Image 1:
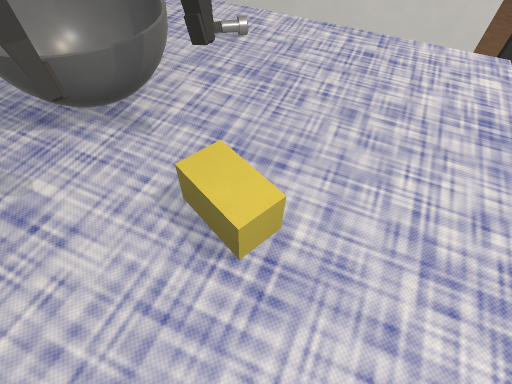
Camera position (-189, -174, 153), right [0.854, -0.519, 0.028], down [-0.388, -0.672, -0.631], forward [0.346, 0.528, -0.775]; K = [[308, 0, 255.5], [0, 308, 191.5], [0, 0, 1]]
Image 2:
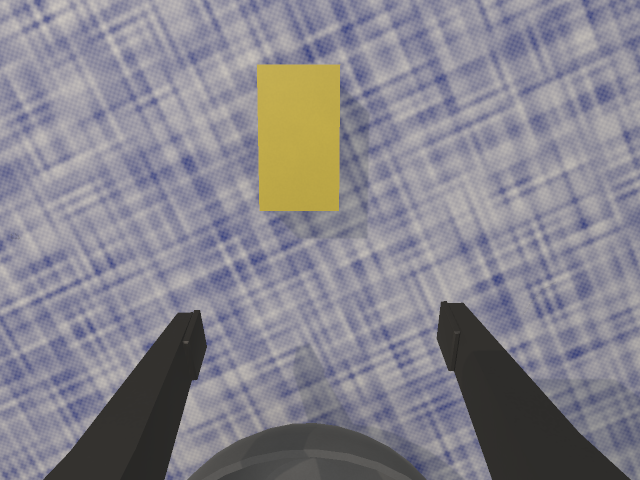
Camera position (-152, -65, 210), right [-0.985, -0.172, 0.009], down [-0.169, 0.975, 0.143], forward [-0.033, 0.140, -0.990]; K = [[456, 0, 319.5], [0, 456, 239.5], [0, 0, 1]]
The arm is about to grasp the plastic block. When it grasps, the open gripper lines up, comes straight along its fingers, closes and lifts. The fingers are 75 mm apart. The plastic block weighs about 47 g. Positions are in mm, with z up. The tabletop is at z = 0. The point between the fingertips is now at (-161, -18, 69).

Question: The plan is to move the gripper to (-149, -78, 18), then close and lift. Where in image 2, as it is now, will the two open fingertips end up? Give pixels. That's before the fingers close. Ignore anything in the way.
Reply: (225, 144) and (406, 138)

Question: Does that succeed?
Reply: Yes
